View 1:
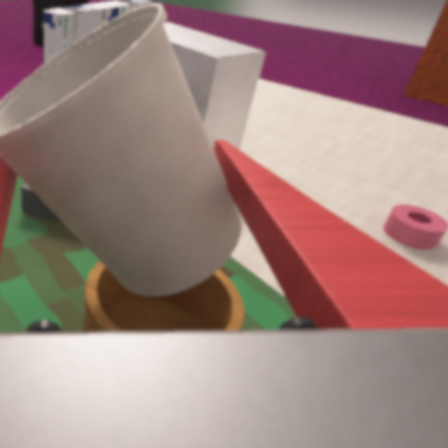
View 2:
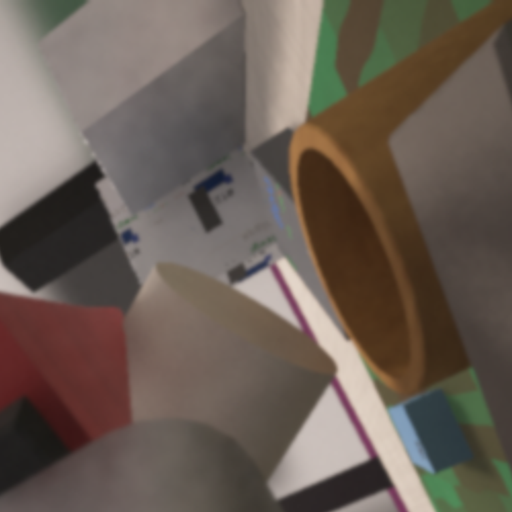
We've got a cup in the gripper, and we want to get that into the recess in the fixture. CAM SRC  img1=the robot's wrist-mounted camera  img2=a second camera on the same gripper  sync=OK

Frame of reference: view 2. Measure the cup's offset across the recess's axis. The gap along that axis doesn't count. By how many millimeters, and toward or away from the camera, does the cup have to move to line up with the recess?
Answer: 1.9 mm toward the camera.
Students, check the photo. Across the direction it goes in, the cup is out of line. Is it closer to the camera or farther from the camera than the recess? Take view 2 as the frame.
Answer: Farther
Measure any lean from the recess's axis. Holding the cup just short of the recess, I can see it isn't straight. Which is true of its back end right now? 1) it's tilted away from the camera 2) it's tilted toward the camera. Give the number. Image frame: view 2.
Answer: 1
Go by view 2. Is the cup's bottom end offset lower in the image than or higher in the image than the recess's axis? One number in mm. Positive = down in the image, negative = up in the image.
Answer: -2.1
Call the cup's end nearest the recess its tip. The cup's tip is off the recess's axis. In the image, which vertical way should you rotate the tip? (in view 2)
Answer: Down
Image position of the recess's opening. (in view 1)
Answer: [163, 292]
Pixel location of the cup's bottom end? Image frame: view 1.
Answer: [174, 243]
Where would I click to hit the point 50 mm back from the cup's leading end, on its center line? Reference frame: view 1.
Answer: [95, 120]
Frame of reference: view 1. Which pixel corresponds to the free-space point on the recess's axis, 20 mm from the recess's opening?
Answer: [172, 248]
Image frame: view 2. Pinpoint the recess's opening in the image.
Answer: [349, 271]
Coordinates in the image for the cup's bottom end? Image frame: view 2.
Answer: [248, 314]
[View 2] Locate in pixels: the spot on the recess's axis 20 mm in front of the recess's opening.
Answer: [254, 322]
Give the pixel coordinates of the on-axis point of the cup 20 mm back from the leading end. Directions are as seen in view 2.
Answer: [200, 393]
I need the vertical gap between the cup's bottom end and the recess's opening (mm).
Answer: 20.3 mm
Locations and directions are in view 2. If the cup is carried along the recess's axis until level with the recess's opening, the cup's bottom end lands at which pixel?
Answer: [342, 262]
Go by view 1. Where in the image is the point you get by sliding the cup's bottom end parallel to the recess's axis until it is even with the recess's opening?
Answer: [165, 287]
